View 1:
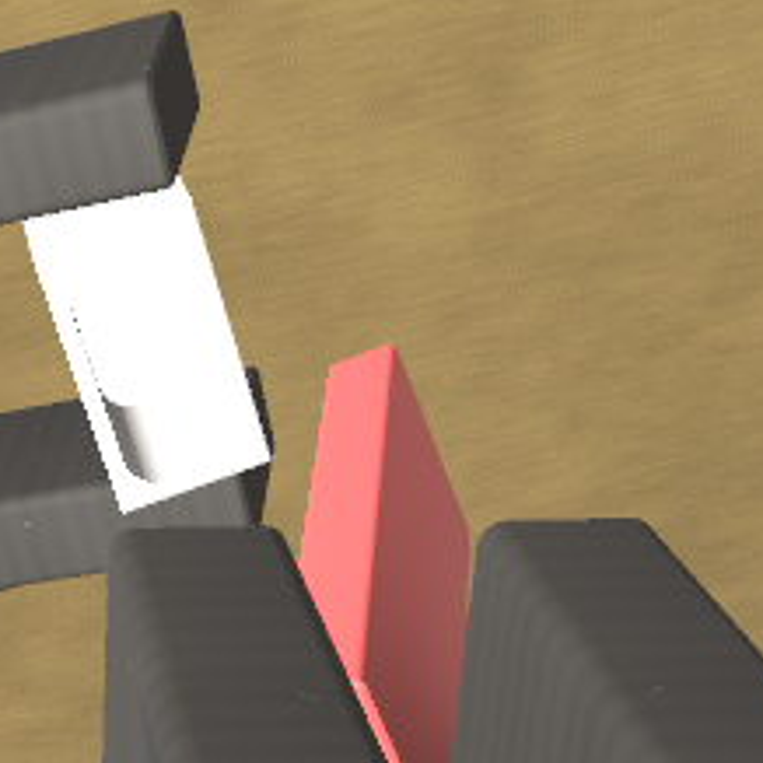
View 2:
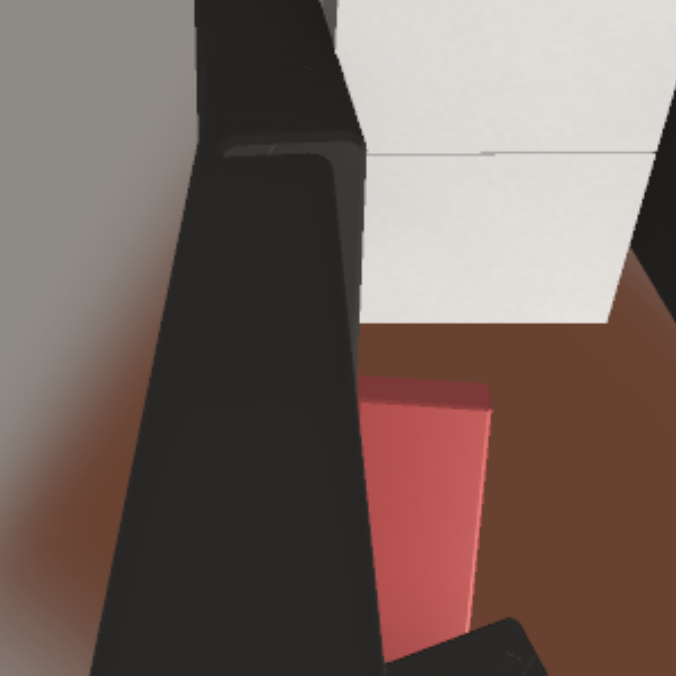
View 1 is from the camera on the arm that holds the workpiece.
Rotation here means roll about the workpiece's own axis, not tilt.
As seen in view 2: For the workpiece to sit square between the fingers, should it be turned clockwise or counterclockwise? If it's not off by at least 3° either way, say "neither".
Counterclockwise
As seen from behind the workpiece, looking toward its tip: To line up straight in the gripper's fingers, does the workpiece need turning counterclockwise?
No
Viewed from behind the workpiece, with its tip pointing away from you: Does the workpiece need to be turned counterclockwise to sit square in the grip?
No
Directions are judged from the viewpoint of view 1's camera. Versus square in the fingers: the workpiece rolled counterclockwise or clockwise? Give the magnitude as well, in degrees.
26.9° counterclockwise
